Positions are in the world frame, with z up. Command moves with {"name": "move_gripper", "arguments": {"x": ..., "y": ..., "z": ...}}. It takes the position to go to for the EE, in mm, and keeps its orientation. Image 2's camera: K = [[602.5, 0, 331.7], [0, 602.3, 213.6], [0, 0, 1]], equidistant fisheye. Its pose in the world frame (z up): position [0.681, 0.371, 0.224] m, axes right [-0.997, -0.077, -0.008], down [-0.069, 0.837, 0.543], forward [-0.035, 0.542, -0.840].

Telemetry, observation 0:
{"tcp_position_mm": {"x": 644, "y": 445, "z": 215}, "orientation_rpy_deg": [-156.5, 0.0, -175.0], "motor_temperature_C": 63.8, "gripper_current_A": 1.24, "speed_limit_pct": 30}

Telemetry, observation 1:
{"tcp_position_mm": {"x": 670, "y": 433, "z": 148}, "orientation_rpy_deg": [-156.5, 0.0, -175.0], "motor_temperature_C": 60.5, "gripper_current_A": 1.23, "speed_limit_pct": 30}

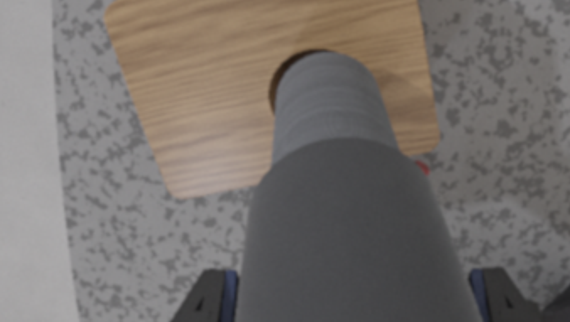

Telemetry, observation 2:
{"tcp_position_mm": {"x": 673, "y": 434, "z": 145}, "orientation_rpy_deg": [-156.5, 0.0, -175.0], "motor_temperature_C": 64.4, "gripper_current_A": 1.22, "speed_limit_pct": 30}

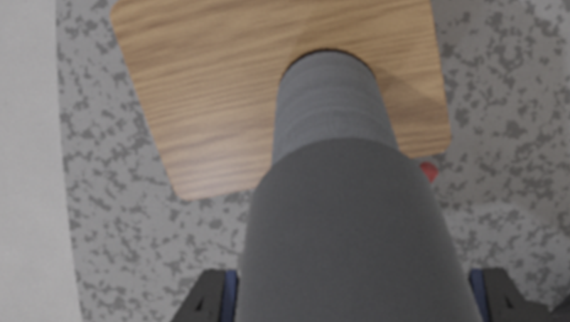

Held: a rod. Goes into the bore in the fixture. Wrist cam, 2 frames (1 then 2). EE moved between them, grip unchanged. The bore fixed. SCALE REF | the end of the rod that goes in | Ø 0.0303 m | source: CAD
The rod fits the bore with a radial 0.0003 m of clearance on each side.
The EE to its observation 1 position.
{"name": "move_gripper", "arguments": {"x": 670, "y": 433, "z": 148}}

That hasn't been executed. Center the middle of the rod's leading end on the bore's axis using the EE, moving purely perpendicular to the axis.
{"name": "move_gripper", "arguments": {"x": 673, "y": 435, "z": 145}}

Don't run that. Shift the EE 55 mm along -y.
{"name": "move_gripper", "arguments": {"x": 673, "y": 379, "z": 145}}

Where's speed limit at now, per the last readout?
30%
